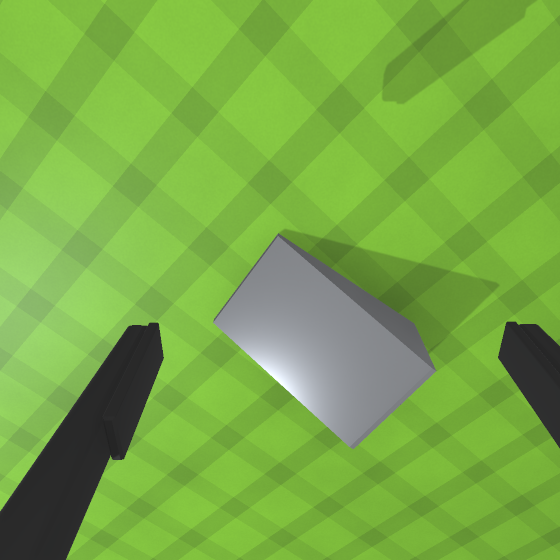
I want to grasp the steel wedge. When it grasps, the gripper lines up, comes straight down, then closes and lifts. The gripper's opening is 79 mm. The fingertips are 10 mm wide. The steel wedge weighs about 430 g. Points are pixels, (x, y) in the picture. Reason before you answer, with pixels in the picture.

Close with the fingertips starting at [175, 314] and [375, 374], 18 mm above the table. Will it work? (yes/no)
Way in: a finger hits the steel wedge at [390, 406].
Answer: no
